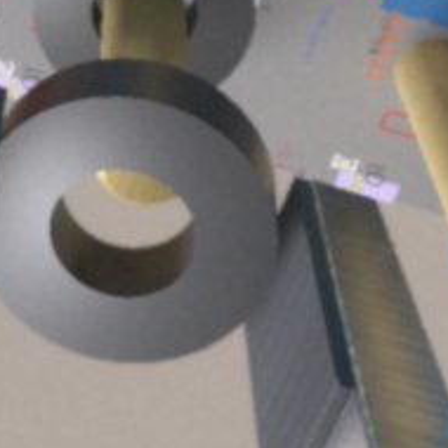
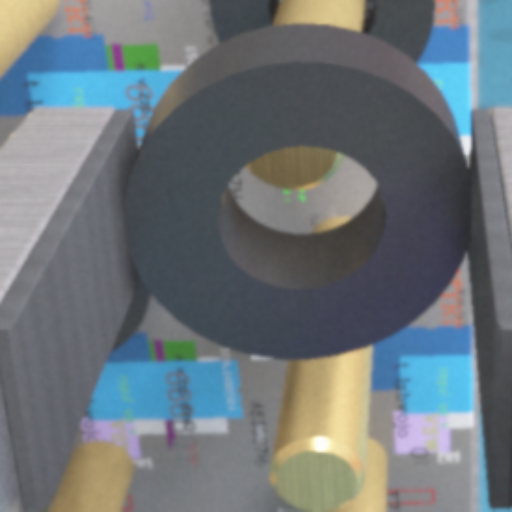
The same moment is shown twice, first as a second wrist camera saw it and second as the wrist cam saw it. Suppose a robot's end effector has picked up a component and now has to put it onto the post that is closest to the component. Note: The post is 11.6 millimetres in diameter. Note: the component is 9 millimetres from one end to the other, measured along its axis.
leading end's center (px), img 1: (129, 187)
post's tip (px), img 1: (146, 167)
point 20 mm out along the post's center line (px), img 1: (147, 284)
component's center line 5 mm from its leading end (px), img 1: (125, 214)
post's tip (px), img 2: (290, 147)
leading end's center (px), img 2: (304, 168)
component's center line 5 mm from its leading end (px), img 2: (303, 196)
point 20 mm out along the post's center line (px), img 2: (263, 269)
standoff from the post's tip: 4.5 mm
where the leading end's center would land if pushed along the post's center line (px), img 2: (308, 145)
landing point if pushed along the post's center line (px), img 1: (130, 163)

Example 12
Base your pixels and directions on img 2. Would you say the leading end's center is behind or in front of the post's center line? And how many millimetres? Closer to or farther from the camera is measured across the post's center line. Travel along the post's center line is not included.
in front, 0.6 mm

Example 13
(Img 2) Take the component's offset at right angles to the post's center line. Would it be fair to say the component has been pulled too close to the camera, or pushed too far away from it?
pulled

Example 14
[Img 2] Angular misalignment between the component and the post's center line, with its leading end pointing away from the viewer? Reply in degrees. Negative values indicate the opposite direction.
+1

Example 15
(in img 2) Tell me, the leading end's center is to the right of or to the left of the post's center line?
right

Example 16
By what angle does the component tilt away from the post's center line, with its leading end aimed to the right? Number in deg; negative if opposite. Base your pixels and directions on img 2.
-5
